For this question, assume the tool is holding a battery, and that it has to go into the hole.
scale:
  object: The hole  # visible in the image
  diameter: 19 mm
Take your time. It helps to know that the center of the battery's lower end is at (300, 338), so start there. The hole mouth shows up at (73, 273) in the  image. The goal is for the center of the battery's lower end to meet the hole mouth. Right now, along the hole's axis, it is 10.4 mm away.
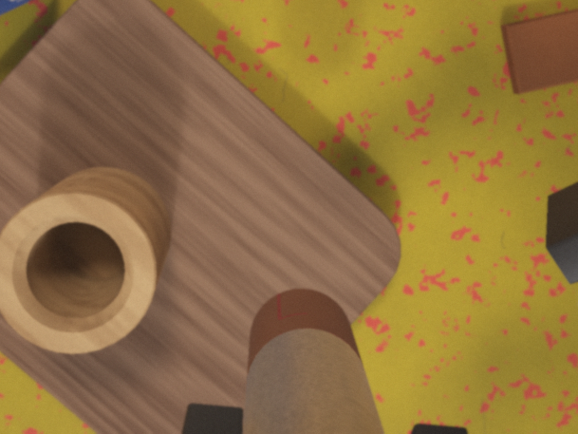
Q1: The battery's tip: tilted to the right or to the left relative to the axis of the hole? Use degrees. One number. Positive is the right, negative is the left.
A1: 3
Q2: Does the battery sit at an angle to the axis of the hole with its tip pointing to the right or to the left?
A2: right
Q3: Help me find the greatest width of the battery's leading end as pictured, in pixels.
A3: 102 px
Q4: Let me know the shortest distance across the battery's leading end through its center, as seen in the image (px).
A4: 100 px
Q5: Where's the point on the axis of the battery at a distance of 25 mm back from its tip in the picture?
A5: (309, 412)
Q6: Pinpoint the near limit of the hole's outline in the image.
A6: (83, 225)
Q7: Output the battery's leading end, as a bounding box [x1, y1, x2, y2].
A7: [250, 287, 351, 388]
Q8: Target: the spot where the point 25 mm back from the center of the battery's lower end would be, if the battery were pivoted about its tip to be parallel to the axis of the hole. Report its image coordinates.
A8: (318, 412)
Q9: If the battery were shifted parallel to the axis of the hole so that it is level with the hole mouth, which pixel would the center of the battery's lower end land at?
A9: (295, 315)
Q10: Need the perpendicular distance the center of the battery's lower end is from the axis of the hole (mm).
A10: 43.5 mm
